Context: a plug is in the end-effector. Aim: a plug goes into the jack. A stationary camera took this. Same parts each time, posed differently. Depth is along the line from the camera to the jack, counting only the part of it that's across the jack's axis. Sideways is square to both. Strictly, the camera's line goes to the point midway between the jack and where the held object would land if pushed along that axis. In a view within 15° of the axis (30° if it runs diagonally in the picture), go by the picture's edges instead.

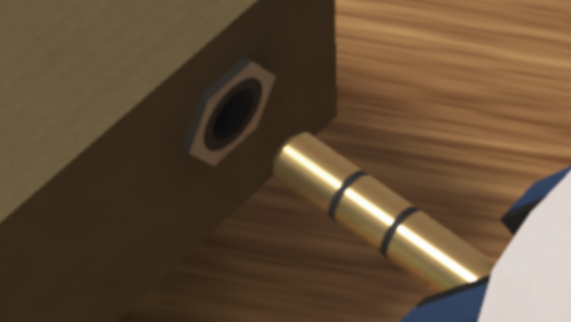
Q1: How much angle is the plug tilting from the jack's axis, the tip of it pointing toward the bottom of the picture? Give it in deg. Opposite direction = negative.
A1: 0

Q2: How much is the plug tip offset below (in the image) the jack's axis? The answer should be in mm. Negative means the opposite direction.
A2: +0.1
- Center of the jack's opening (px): (233, 114)

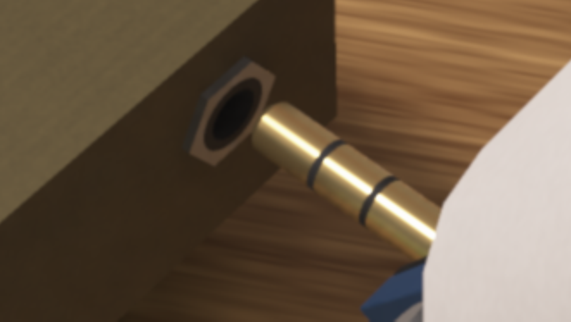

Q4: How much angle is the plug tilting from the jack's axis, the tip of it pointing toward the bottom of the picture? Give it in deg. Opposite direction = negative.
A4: 0

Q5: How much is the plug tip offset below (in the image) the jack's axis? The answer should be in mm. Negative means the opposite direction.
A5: -1.4
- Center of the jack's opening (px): (233, 114)

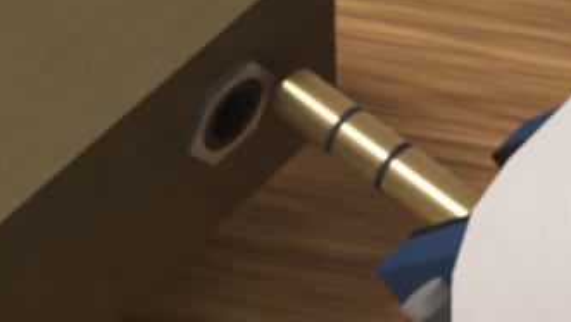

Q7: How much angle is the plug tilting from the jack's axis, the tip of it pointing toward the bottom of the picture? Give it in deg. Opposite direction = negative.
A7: -2

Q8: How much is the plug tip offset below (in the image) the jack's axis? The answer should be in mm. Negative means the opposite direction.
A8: -6.0
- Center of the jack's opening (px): (233, 114)

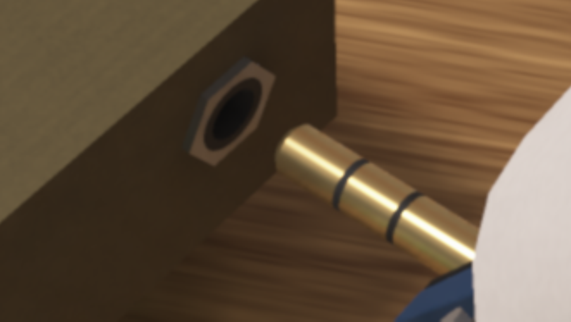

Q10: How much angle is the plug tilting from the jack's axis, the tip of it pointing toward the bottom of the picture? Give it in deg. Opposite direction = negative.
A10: +3

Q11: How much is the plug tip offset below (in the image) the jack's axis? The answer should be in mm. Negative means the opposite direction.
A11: -0.7
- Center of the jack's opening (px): (233, 114)

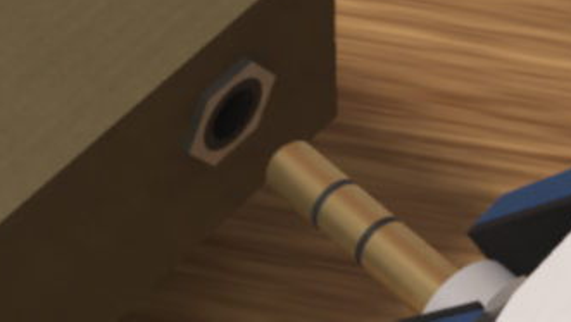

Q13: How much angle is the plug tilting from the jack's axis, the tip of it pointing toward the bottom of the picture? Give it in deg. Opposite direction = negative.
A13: -4
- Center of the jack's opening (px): (233, 114)

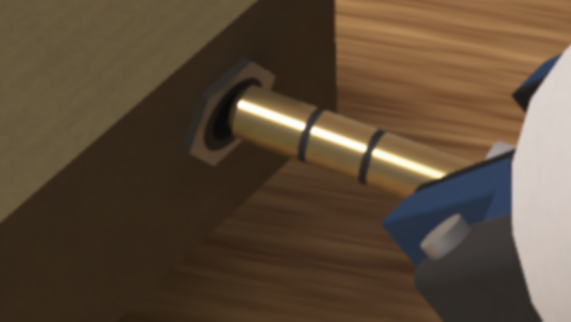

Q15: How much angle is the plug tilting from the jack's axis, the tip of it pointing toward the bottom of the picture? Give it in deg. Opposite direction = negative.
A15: +14

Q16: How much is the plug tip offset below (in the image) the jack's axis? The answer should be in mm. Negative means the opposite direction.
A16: -0.8
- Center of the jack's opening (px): (233, 114)
